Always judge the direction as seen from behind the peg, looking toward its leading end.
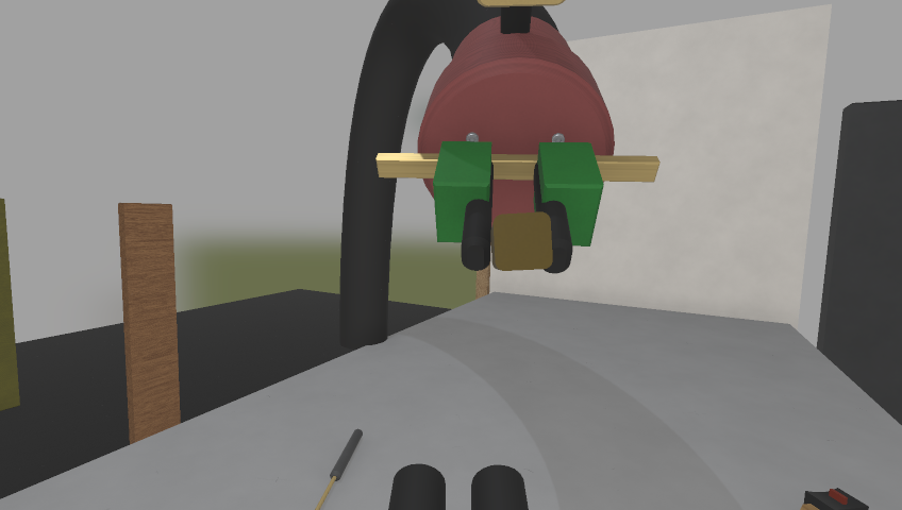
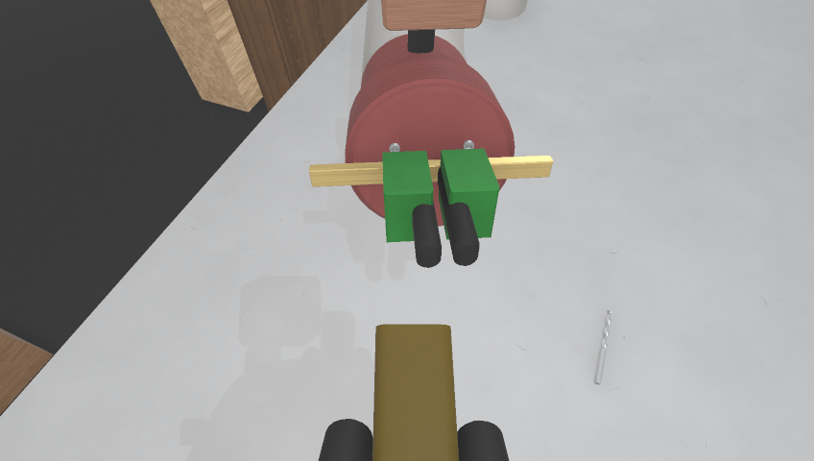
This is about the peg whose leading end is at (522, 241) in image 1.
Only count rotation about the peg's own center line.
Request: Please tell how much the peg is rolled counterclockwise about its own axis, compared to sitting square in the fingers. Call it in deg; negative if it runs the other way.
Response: -4.8

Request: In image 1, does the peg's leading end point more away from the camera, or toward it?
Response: toward
